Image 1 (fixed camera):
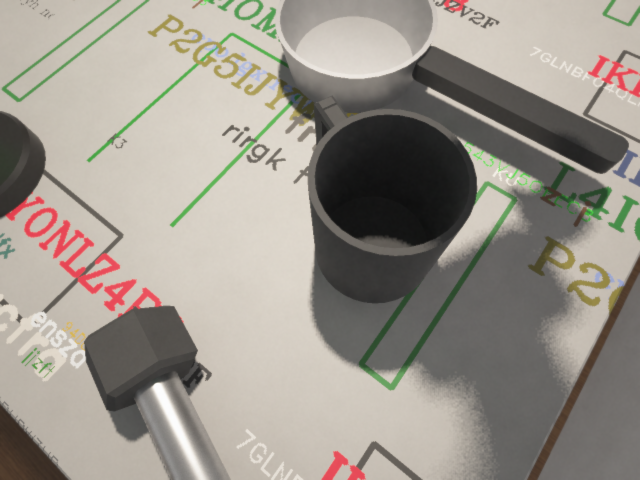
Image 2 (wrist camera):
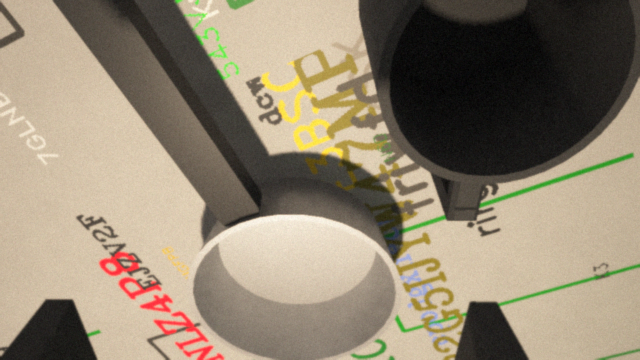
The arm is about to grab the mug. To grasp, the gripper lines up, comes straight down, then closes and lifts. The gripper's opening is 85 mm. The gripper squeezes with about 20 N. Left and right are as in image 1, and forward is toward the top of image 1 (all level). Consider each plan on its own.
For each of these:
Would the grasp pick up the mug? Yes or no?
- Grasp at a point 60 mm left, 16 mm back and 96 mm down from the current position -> Yes
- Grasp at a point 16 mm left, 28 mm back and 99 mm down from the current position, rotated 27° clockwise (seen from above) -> No
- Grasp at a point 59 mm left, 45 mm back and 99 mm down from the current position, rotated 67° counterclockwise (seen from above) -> No
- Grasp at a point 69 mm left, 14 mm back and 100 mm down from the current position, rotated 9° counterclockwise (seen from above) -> Yes
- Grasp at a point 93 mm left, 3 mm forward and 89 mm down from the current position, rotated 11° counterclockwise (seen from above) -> No
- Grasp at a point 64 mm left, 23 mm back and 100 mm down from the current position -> Yes
